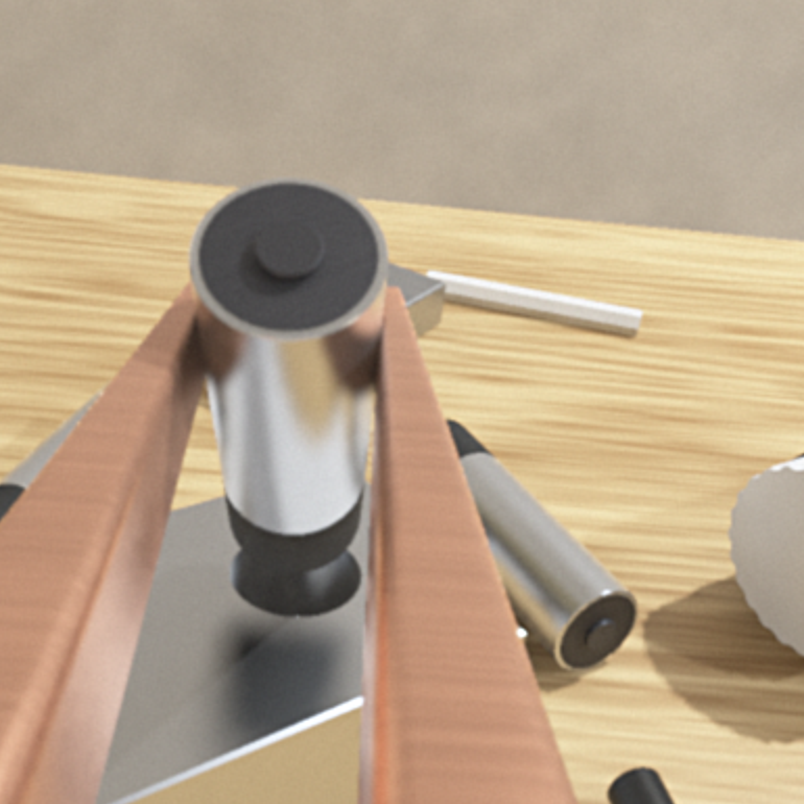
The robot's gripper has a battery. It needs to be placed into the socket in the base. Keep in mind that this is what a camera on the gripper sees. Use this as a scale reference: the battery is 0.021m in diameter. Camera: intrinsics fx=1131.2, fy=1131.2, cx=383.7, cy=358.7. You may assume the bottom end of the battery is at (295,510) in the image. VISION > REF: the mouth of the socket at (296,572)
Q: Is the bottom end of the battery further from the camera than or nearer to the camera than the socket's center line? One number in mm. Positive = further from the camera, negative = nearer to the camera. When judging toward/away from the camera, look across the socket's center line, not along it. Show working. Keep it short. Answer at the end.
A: Tip at (295,510), socket at (296,572)
Gap along the axis ≈ 12.6 mm
Pushed straight in, it lands at (290,572)
Its miss has a component of 0.7 px nearer to the camera
Scale that way ≈ 3.95 px/mm
Offset = 0.7 / 3.95 = 0.2 mm
Answer: -0.2

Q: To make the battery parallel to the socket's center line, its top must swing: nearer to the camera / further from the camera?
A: further

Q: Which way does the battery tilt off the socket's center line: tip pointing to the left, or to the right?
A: right
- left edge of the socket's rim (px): (229,568)
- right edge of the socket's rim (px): (361,576)
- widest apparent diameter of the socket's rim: 132 px
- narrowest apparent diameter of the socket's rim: 85 px
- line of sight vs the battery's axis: 22°
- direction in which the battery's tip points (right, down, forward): [-0.06, 0.50, 0.86]
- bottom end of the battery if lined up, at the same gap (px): (300,510)
